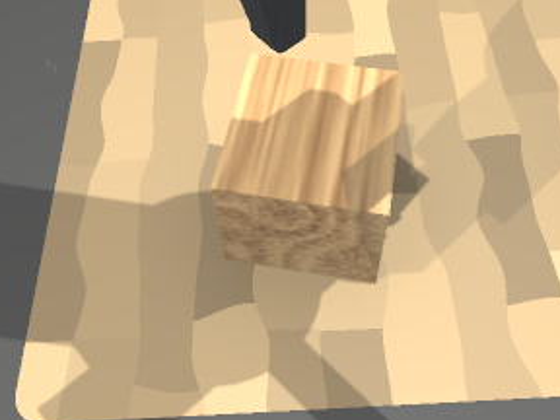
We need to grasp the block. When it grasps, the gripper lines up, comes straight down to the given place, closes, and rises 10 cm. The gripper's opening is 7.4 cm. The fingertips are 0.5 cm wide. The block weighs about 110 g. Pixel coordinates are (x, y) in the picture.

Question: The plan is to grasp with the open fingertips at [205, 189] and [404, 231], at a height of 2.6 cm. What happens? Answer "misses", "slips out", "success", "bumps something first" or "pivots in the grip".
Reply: success
